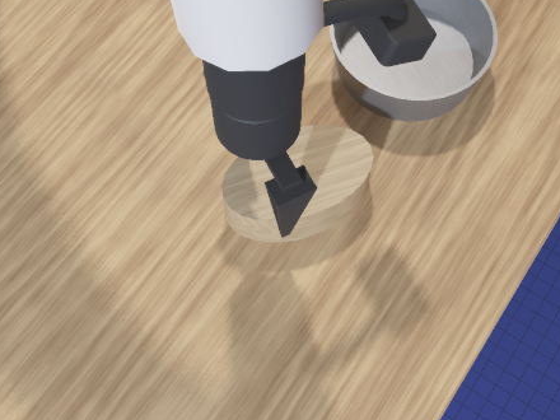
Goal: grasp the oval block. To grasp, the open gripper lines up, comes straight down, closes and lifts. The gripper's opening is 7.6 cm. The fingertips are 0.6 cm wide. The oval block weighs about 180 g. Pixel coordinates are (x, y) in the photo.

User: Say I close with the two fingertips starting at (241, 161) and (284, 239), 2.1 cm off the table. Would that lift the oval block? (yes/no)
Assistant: yes
